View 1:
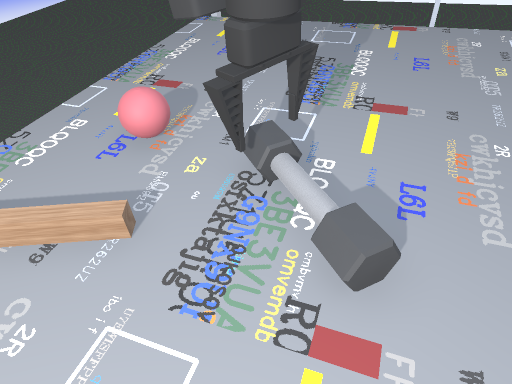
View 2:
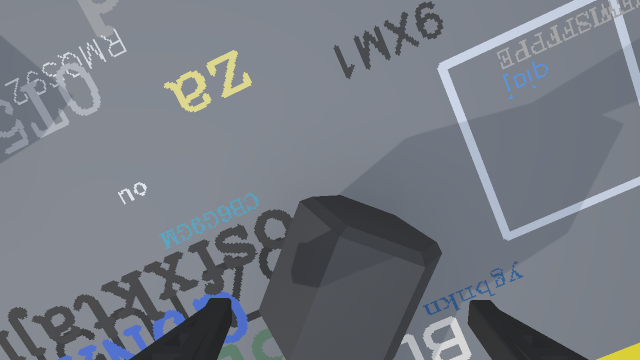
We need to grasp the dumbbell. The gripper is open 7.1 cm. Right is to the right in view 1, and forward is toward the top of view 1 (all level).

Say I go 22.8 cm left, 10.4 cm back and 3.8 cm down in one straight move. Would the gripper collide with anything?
Yes
